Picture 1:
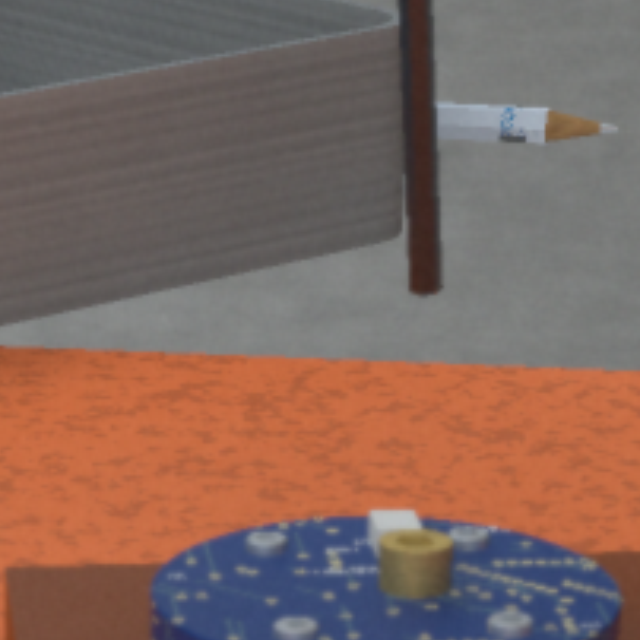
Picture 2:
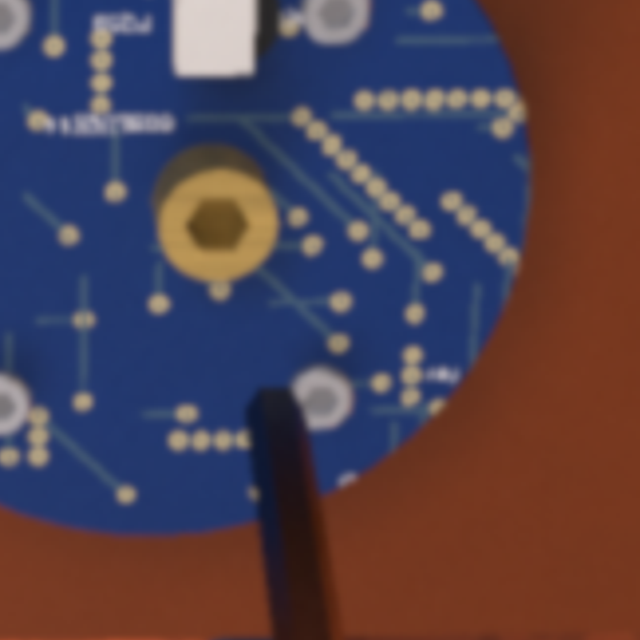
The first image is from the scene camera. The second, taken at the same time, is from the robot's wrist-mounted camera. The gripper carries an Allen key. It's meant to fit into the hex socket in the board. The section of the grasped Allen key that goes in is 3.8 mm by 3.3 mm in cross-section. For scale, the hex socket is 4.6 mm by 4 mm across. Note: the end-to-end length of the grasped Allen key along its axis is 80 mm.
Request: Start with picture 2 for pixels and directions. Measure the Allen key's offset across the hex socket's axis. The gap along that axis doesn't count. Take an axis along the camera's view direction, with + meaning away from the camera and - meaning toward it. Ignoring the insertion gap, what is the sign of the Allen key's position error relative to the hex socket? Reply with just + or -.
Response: +

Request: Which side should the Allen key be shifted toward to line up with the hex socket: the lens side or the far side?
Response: the lens side

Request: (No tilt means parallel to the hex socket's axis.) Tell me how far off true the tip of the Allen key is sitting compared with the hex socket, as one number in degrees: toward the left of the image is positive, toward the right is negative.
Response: -3°

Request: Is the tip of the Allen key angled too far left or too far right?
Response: Too far right

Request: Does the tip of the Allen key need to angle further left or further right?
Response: Further left
